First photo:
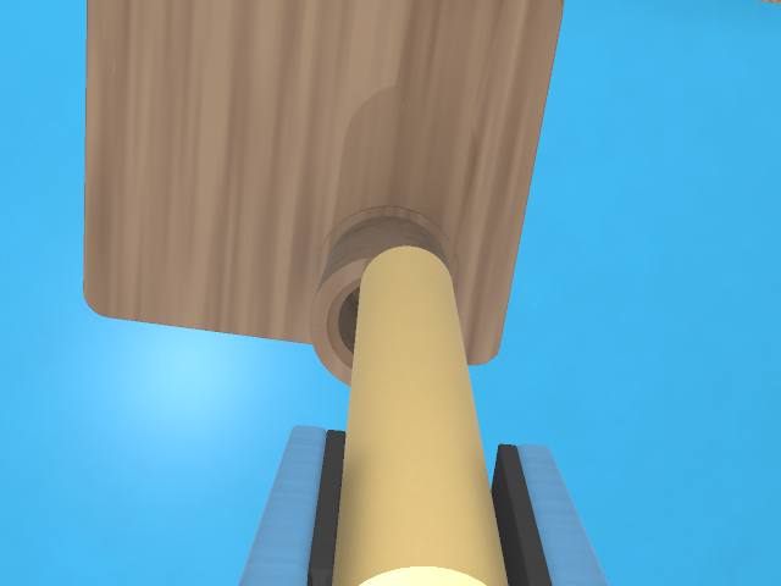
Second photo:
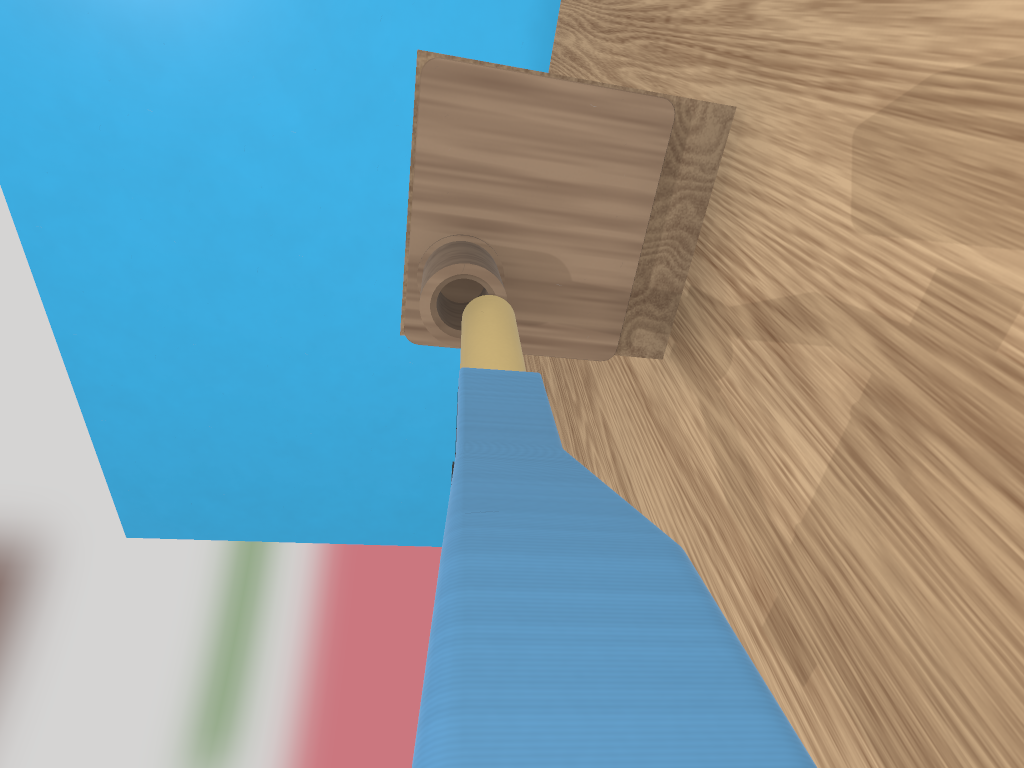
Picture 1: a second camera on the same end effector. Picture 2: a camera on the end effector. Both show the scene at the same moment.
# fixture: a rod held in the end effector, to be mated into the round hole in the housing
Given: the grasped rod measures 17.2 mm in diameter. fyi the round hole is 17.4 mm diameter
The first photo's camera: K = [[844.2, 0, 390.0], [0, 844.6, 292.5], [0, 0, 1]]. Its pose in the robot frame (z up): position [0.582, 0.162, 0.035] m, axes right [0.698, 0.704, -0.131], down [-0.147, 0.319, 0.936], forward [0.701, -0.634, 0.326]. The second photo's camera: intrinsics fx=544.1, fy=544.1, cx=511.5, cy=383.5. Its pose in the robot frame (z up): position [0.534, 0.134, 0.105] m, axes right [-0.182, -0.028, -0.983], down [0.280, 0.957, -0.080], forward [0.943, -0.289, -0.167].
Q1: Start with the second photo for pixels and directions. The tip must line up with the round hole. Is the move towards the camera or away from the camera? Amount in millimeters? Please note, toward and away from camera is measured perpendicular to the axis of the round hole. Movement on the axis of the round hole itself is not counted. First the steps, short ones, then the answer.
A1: The second photo: tip at (488, 320), round hole at (464, 307)
The first photo: tip at (406, 290), round hole at (382, 327)
Let g be the gap along the axis, d the offset away from the second photo's camera, and s the offset to the right in the second photo
s ≈ 7.0 mm
In the second photo it looks 5.0 mm out along the axis: 0.33 g + 0.94 d - 0.06 s = 5.0
In the first photo it looks -7.3 mm out along the axis: 0.37 g - 0.22 d - 0.91 s = -7.3
Solving: g = 0.8 mm, d = 5.5 mm
Answer: towards, 5.5 mm
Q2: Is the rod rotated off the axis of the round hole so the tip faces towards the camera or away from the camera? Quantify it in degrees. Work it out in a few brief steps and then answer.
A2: If it were straight, the rod would be seen about 21° from end-on
It's seen about 22° from end-on
Its tail end leans 22 - 21 = 1° away from the camera, so its tip points towards the camera
Answer: towards, 1 degree
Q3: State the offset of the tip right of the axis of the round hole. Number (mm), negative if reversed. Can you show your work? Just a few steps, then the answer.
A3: Tip at (488, 320), round hole at (464, 307)
Gap along the axis ≈ 0.6 mm
Pushed straight in, it lands at (488, 319)
Its miss has a component of 22.0 px right
Scale that way ≈ 3.13 px/mm
Offset = 22.0 / 3.13 = 7.0 mm
Answer: 7.0
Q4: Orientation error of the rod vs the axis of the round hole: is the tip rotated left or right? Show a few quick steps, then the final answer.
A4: Tip at (488, 320)
30 mm back along its center line: (492, 361)
If it were straight, that would be at (497, 358)
The difference has a component of 5.3 px left
At about 3.67 px/mm, that's 5.3 / 3.67 = 1.4 mm
Its tail end leans asin(1.4 / 30) = 3° that way, so its tip points right
Answer: right
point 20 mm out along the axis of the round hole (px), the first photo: (378, 370)
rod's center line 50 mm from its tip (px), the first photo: (412, 429)
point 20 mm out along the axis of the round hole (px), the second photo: (466, 330)
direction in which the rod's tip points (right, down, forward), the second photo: [-0.07, -0.47, 0.88]
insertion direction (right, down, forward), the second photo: [-0.11, -0.45, 0.88]
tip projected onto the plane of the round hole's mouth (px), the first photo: (406, 289)
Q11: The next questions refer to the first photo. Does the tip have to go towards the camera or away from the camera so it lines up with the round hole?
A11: away
